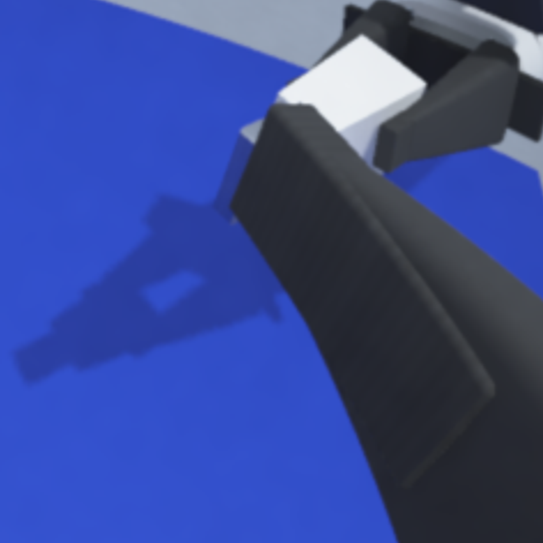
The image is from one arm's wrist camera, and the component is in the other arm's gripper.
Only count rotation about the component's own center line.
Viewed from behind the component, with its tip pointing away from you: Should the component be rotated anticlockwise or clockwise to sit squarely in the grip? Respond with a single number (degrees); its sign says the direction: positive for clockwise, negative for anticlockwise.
15
